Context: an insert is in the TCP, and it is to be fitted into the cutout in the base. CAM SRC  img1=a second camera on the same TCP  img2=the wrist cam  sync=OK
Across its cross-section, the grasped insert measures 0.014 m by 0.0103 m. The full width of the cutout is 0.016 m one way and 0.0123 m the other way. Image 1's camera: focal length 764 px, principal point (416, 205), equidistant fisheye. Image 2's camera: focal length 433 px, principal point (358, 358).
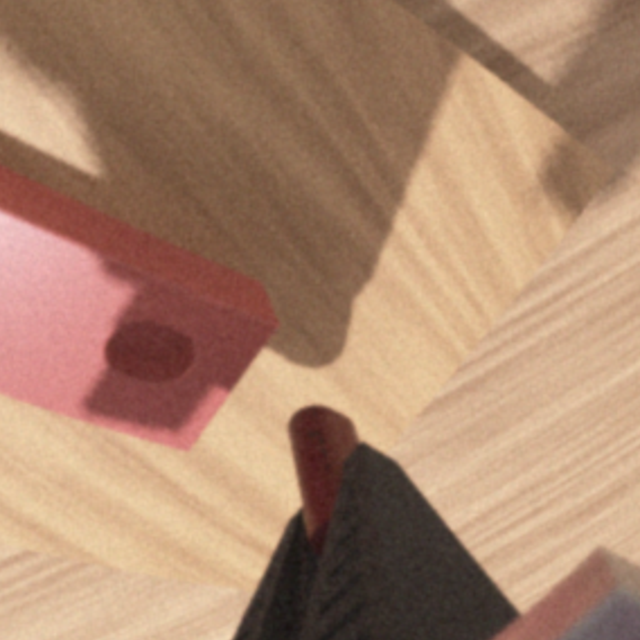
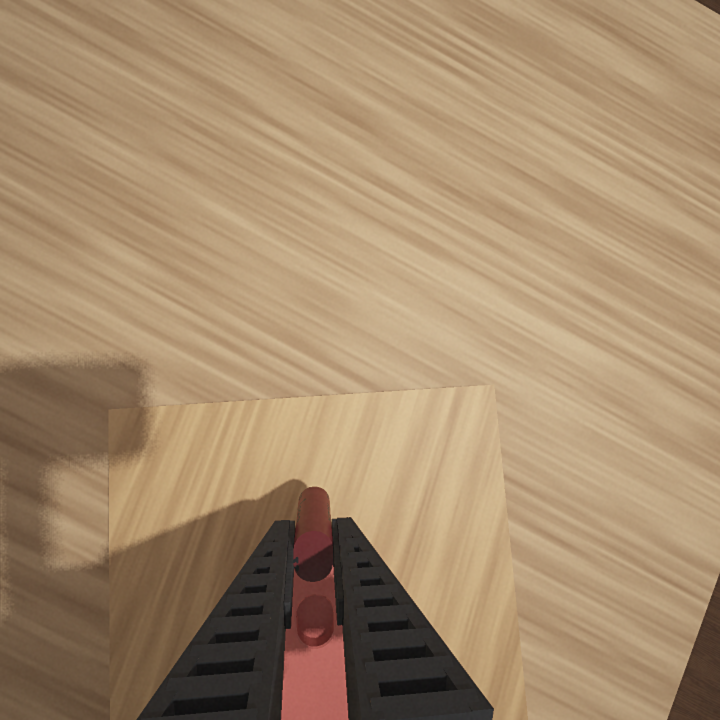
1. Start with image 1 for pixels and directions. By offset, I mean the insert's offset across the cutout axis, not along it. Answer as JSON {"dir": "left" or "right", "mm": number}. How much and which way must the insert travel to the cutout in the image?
{"dir": "left", "mm": 25}

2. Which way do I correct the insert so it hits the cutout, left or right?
left

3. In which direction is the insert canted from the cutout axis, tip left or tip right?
Right

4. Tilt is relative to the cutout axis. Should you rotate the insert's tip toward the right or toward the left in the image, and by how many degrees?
Toward the left, 8°

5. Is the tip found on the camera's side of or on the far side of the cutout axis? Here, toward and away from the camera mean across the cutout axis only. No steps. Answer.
Far side

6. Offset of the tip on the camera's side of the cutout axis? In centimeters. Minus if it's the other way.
-2.8

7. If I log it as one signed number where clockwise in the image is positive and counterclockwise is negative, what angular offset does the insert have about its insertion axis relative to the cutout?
3°

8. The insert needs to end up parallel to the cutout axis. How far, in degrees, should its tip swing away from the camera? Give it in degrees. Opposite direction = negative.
-9
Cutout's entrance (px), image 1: (150, 354)
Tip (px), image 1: (321, 429)
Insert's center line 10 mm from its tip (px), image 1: (330, 463)
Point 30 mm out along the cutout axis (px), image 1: (180, 488)
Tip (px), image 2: (314, 506)
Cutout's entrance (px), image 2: (315, 621)
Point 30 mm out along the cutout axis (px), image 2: (315, 677)
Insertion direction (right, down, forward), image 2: [-0.10, 0.11, 0.99]
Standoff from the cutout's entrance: 0.4 cm
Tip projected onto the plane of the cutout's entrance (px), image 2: (314, 504)
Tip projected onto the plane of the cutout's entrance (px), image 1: (316, 416)

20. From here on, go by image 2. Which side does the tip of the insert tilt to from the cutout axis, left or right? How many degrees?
0°

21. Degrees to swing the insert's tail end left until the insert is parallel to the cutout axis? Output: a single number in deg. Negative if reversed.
0
